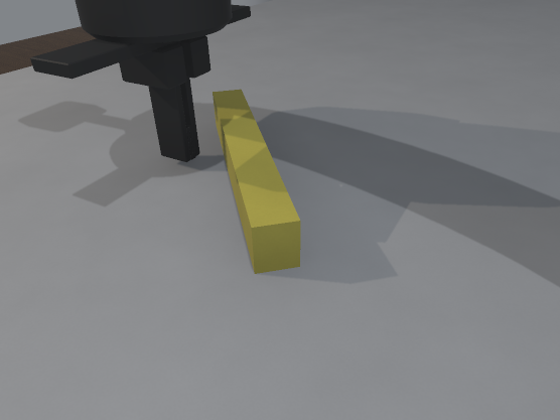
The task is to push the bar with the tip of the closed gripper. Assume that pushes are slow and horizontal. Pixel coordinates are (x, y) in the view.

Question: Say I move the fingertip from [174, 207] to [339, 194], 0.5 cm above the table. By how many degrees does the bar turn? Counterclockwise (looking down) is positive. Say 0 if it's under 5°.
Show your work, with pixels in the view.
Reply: In the view, it goes mostly right.
The center of mass is at [246, 159]. Projected to the push's height, it's at [247, 170].
The push's line passes below the center of mass.
Pushing right, below the center of mass, turns it counterclockwise.
Answer: 37
